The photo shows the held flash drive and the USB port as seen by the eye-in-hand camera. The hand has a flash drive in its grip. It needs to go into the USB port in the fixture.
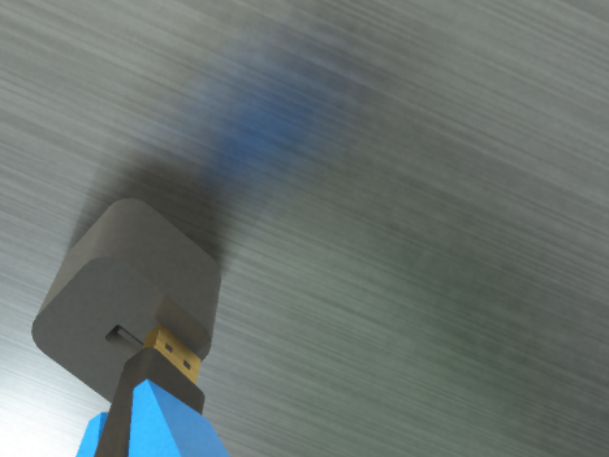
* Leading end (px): x=174, y=346
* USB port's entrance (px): x=133, y=348
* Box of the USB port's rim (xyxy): [103, 323, 163, 372]
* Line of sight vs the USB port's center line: 35 degrees
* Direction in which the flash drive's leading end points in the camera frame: [0.17, -0.58, 0.80]
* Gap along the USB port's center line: 2.0 mm
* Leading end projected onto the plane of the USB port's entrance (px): x=175, y=341
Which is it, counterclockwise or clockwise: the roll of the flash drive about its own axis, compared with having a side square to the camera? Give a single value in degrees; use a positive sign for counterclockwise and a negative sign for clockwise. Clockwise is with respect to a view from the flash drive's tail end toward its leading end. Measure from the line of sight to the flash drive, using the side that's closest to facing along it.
-34
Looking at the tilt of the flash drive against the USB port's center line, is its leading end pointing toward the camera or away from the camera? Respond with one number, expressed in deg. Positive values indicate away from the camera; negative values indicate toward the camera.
-1
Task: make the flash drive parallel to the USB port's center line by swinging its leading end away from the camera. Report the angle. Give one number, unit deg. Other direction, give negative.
1
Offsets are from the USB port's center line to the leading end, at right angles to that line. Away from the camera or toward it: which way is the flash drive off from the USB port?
toward
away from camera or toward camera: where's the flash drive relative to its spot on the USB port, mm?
toward camera, 4.4 mm
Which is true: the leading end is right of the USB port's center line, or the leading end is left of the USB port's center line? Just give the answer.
Right
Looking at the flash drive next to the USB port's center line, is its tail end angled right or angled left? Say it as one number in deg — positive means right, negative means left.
-1
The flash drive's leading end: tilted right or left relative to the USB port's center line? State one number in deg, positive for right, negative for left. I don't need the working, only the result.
1
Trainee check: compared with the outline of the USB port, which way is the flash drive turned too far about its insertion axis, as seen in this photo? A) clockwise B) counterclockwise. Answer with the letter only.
A
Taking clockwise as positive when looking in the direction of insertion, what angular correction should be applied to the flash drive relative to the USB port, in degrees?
-5°
